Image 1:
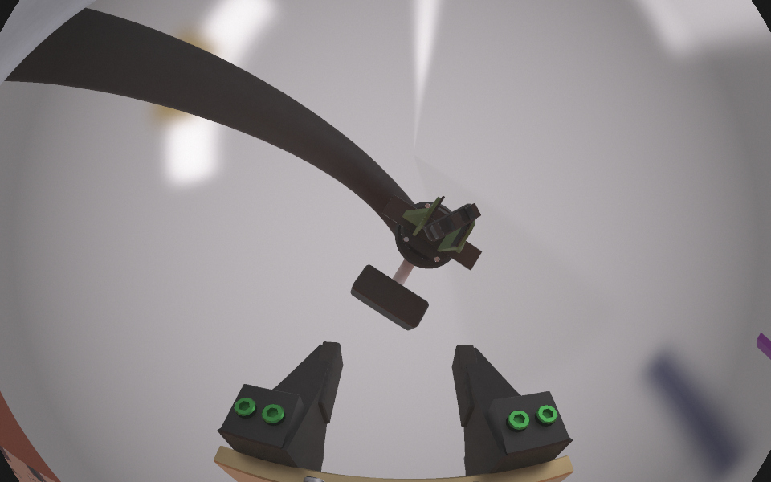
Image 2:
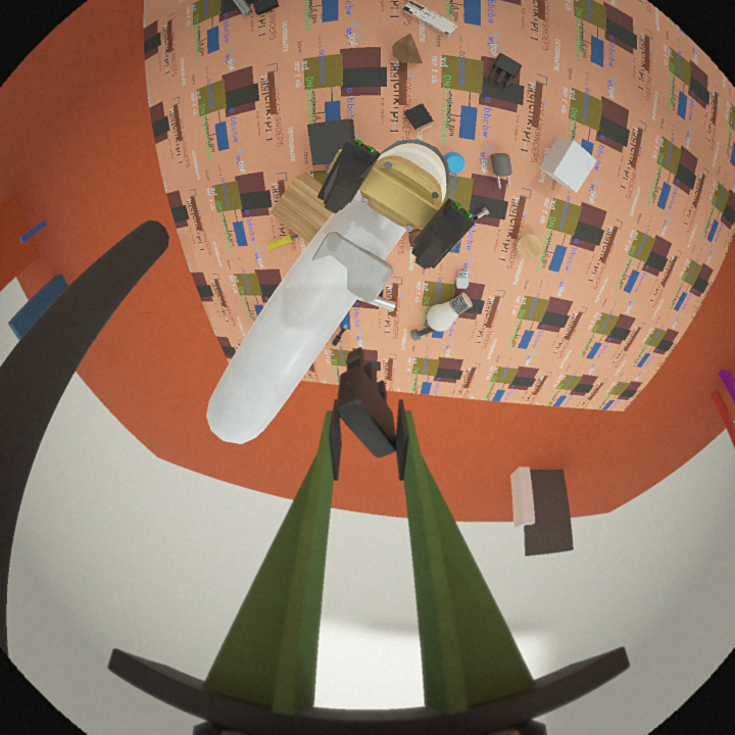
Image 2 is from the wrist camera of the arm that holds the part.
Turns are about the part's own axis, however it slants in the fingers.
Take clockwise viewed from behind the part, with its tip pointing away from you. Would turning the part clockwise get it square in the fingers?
yes
